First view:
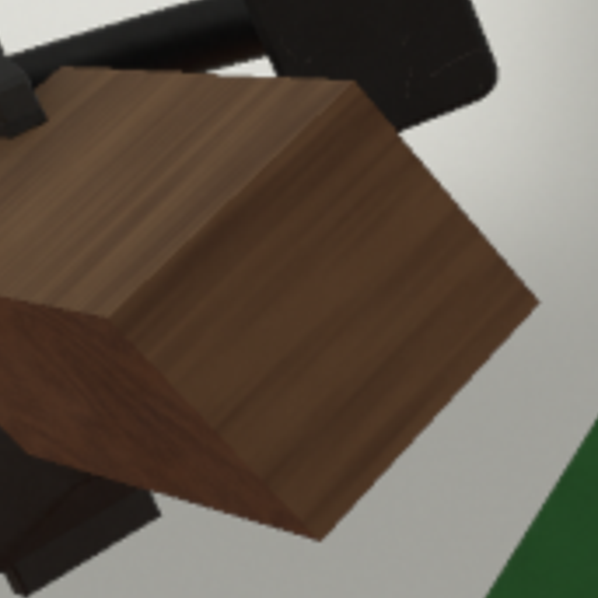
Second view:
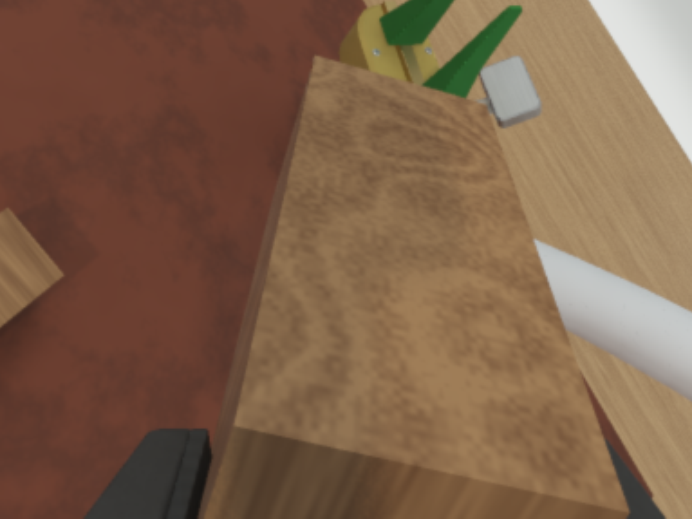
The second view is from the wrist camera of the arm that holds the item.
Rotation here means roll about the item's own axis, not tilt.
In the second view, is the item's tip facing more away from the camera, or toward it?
away

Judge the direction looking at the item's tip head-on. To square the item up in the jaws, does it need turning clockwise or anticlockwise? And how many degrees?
17° clockwise
